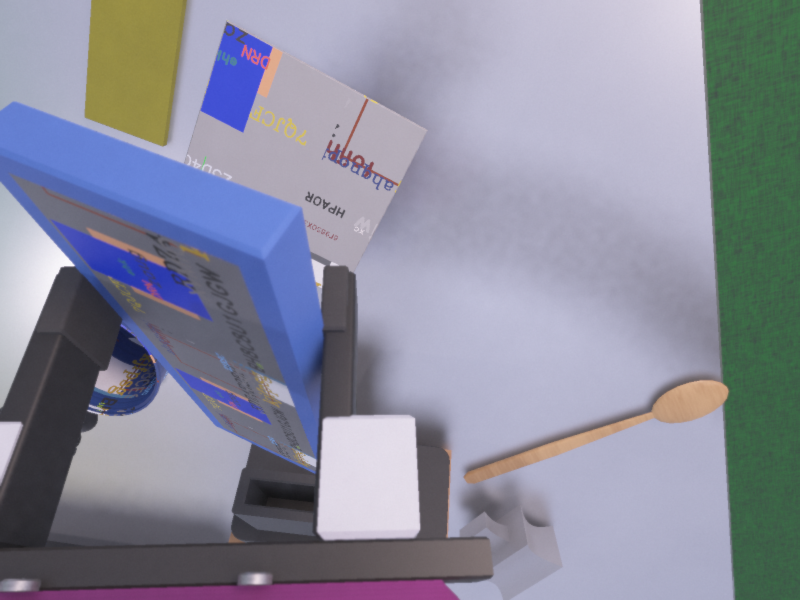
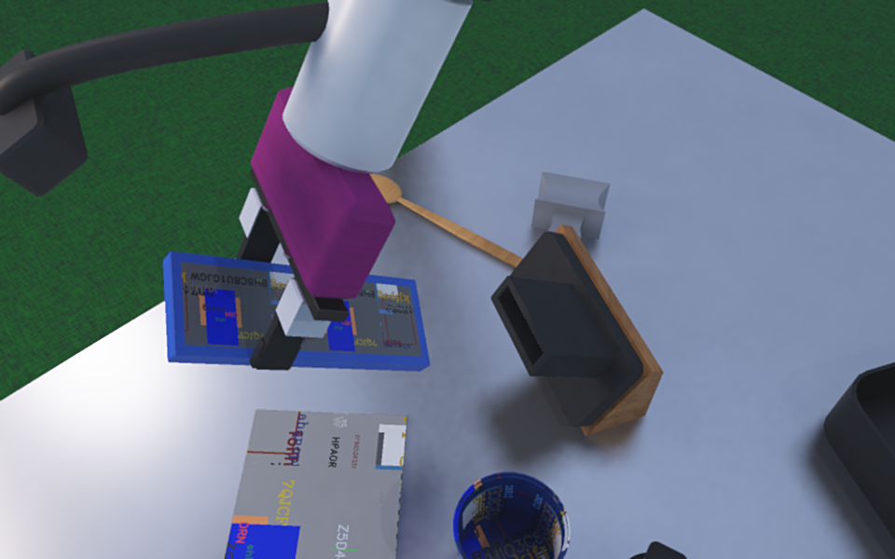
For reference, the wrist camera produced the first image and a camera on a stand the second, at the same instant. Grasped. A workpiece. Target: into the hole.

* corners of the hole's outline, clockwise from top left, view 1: (249, 478), (355, 490), (352, 515), (243, 503)
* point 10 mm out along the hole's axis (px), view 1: (297, 492)

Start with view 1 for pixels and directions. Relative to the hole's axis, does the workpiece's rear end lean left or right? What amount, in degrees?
0 deg
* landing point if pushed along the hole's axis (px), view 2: (512, 331)
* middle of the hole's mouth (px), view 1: (300, 497)

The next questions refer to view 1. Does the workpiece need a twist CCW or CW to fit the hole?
It needs an 18° twist CCW.
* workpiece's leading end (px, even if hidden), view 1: (281, 442)
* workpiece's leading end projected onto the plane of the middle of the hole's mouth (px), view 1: (304, 481)
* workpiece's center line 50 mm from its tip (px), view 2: (338, 318)
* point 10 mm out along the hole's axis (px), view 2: (506, 323)
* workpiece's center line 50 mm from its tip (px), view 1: (253, 393)

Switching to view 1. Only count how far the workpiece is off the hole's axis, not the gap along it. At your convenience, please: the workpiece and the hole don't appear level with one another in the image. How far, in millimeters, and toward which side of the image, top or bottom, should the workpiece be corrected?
Toward the bottom, 7.0 mm
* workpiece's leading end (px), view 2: (418, 325)

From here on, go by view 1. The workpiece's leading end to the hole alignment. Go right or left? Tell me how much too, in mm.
left, 1.1 mm
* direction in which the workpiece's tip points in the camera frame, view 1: [-0.04, 0.52, 0.85]

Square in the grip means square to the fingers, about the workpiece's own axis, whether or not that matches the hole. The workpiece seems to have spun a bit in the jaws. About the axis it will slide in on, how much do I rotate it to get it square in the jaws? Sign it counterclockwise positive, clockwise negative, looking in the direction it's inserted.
25°
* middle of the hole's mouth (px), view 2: (519, 324)

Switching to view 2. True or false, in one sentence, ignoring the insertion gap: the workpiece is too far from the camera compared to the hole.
True, it is too far from the camera.

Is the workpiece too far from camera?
Yes
